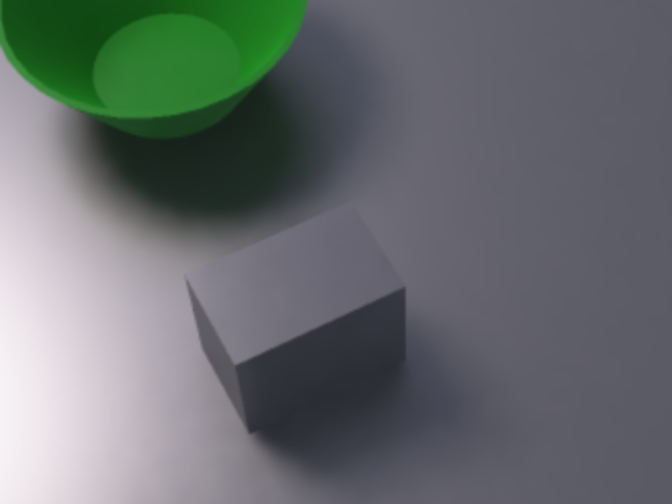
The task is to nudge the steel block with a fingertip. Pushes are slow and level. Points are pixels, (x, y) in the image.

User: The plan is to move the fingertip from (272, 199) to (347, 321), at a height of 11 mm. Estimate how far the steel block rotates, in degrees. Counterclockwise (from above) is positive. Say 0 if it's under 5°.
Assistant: -36
